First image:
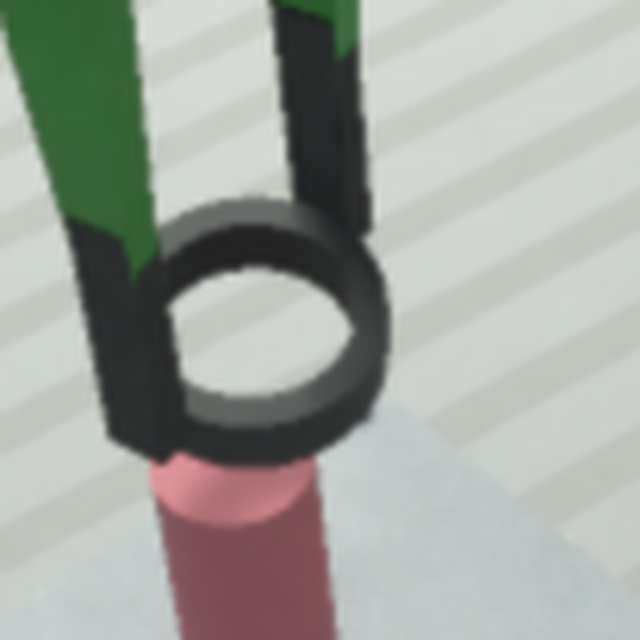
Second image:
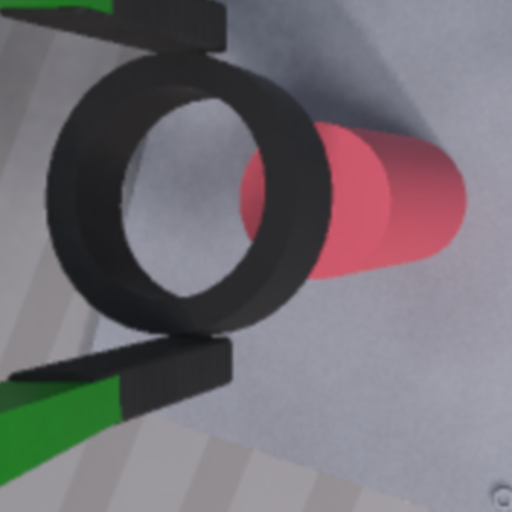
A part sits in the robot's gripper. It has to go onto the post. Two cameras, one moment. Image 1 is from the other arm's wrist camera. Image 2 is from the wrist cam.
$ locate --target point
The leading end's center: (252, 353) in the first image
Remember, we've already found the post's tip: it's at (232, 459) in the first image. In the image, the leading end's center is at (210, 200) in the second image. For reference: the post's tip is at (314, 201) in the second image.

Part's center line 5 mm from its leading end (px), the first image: (250, 327)
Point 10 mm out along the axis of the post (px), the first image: (223, 400)
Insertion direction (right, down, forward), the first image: [0.11, 0.75, 0.65]
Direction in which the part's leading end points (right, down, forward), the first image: [0.05, 0.65, 0.76]
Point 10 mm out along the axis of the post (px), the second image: (288, 201)
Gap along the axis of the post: 21 mm
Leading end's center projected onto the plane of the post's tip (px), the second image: (273, 199)
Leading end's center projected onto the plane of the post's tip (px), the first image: (269, 478)

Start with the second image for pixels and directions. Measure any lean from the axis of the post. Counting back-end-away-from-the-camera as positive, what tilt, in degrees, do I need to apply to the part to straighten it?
-8 degrees

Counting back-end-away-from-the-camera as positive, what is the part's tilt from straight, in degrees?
8 degrees

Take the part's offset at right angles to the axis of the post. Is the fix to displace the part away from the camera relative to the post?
No

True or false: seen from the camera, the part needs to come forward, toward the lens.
True

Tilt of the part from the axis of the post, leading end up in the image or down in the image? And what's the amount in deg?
6° down
